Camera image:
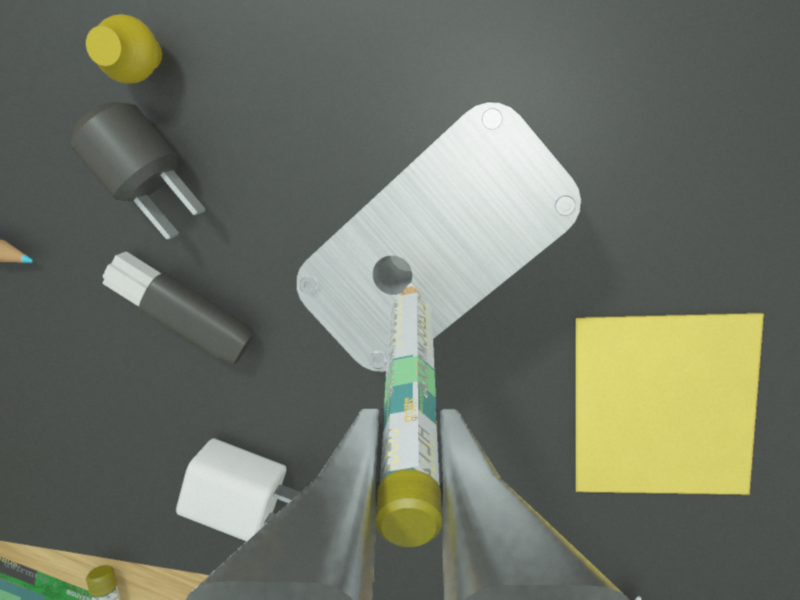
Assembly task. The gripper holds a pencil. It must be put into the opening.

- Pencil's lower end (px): (410, 285)
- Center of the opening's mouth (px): (392, 275)
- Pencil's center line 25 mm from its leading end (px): (410, 332)
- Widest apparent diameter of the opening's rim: 41 px
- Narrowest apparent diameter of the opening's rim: 39 px
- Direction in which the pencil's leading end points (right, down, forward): [0.01, -0.48, 0.88]
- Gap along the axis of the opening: 3.3 mm
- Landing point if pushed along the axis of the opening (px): (412, 282)
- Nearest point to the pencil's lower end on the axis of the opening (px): (390, 278)
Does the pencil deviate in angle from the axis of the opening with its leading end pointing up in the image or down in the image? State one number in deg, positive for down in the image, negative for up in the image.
-12
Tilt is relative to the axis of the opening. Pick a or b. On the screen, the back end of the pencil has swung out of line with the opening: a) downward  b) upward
a
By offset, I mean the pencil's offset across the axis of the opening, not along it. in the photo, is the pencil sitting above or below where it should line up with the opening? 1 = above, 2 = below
2
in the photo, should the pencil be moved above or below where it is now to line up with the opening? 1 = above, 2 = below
1
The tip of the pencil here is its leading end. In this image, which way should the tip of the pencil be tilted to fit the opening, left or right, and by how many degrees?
Right, 8 degrees
